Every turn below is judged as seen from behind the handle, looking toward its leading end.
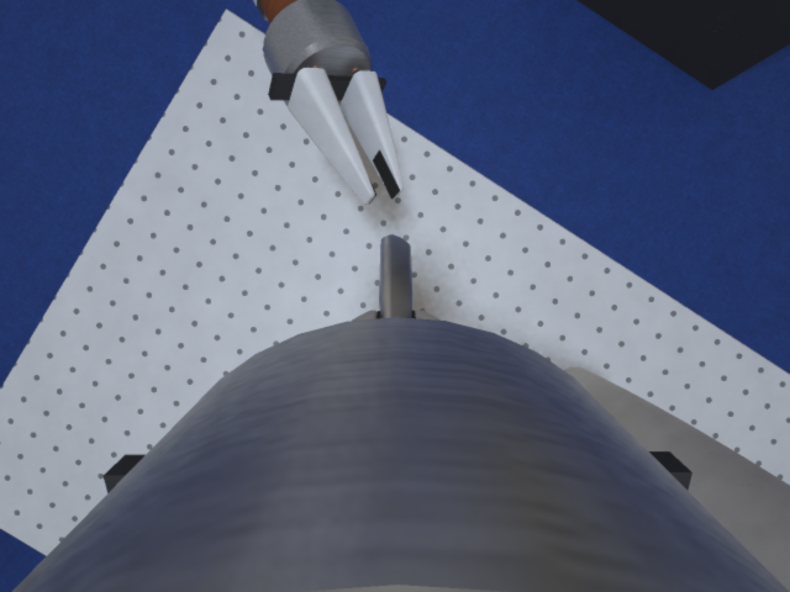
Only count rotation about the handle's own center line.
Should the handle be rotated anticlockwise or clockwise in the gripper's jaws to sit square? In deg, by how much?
29 deg anticlockwise
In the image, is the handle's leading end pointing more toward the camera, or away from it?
away
